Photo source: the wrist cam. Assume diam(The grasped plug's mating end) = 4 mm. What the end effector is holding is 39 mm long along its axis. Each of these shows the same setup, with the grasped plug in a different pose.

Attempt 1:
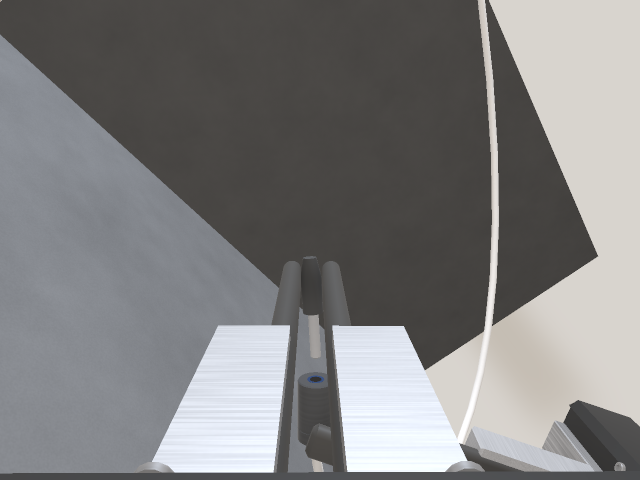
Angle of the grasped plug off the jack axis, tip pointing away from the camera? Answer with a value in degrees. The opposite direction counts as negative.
0

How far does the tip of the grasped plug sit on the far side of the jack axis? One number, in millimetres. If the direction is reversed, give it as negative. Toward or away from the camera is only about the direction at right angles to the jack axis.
1.1
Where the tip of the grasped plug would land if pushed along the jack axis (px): [315, 378]
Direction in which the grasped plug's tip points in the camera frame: [0.06, 0.99, 0.15]

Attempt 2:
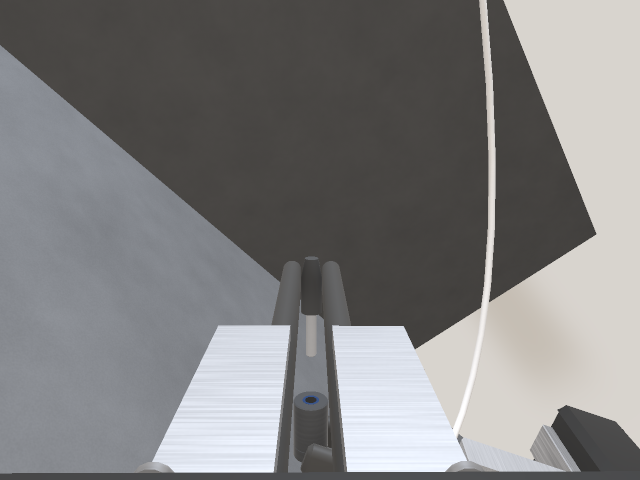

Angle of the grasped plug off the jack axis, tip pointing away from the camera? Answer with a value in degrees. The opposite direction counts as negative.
0

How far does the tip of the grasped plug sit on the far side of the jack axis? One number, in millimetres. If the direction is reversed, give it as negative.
0.0
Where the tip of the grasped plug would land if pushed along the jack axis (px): [310, 399]
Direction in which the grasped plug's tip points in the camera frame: [-0.01, 0.98, 0.22]

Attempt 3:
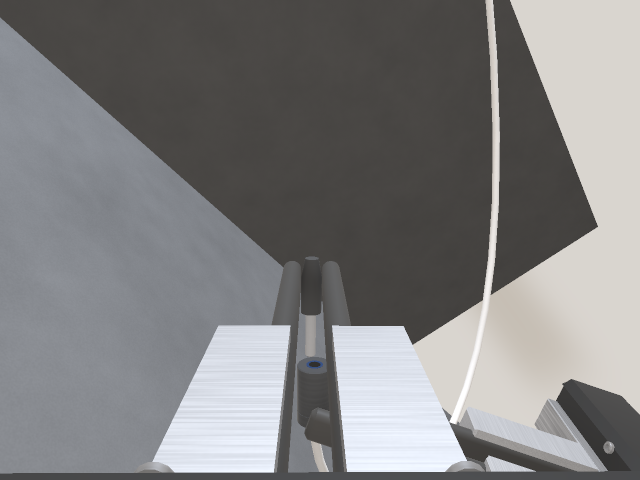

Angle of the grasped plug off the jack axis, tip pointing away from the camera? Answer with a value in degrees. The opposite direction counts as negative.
0

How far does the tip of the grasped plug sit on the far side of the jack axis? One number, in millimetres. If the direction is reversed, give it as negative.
-1.0
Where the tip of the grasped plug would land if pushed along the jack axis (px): [310, 365]
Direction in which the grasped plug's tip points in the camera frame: [-0.02, 0.98, 0.22]

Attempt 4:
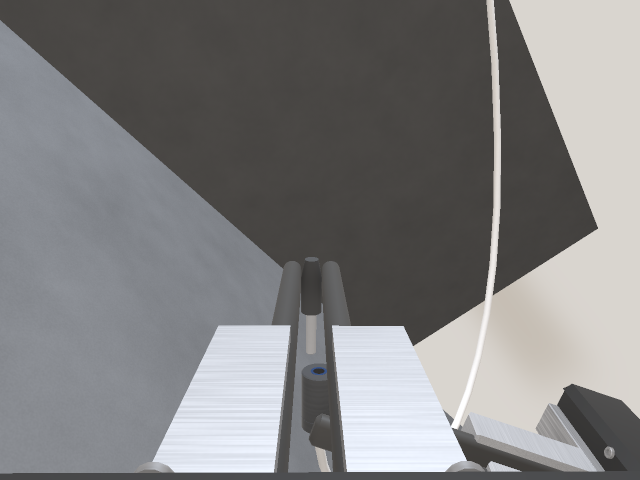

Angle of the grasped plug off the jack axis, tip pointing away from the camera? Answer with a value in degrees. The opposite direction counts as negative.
5

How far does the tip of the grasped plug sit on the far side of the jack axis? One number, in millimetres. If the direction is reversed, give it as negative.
-0.1
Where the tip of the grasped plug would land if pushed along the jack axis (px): [310, 371]
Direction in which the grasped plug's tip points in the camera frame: [-0.01, 0.96, 0.30]

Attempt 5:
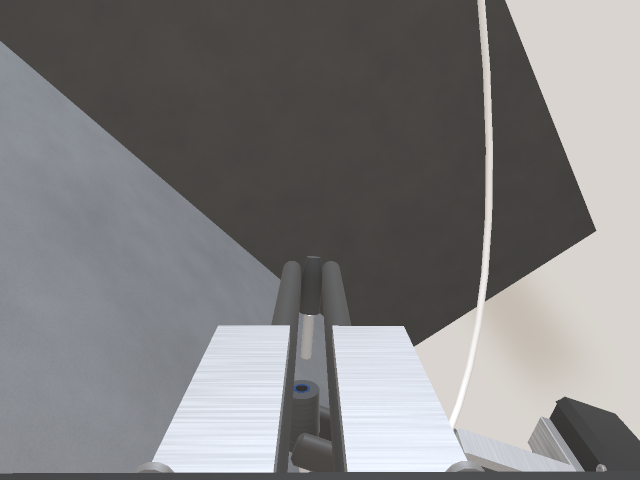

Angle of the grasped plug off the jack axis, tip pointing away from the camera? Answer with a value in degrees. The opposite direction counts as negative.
-7

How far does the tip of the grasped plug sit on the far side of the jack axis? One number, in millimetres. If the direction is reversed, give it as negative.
0.1
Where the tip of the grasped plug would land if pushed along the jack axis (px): [305, 388]
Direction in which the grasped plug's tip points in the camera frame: [-0.08, 0.99, 0.10]

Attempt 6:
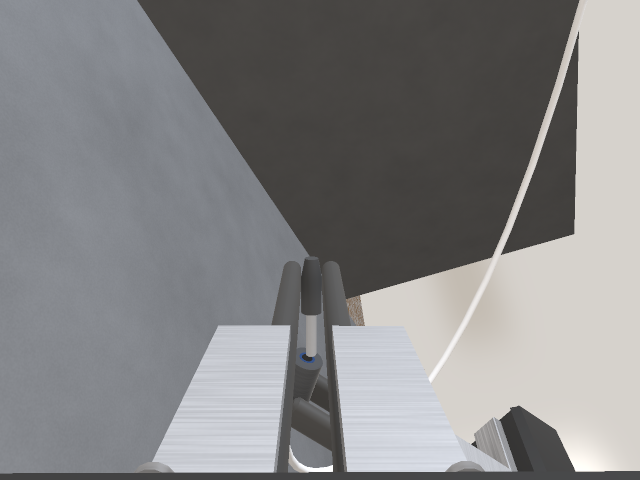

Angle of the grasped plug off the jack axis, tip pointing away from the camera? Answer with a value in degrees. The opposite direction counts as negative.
-8

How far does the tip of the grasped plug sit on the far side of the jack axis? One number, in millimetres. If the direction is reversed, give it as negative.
-8.8
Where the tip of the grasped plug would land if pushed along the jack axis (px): [305, 371]
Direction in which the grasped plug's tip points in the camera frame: [-0.01, 0.98, 0.22]

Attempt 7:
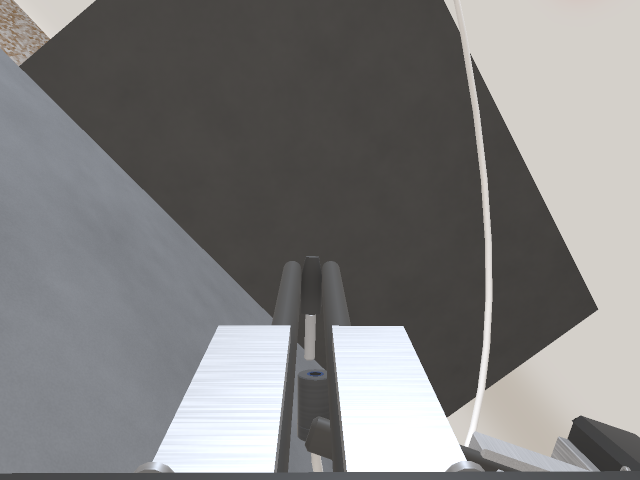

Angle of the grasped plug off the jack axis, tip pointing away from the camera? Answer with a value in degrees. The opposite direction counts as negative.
3

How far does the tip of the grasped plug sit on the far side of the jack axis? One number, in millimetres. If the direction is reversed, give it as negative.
-5.0
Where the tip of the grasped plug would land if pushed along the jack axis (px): [309, 377]
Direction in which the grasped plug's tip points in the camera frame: [-0.03, 1.00, 0.07]

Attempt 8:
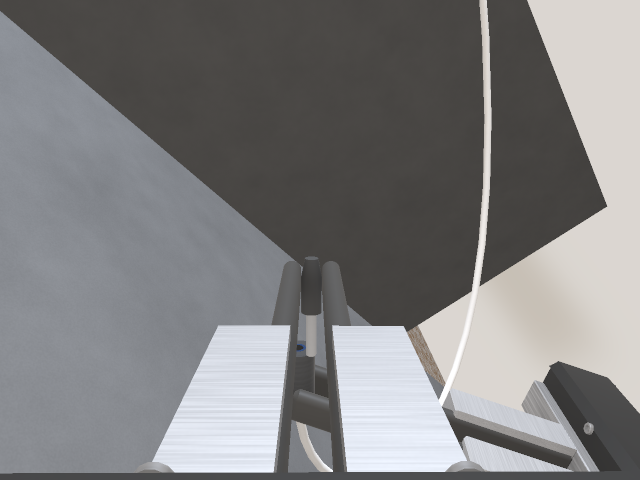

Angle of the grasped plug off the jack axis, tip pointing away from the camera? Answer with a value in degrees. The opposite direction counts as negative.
-2

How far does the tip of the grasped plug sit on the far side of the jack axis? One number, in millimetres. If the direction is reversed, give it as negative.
-8.0
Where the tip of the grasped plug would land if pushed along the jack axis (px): [311, 357]
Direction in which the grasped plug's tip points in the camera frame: [-0.01, 0.98, 0.22]
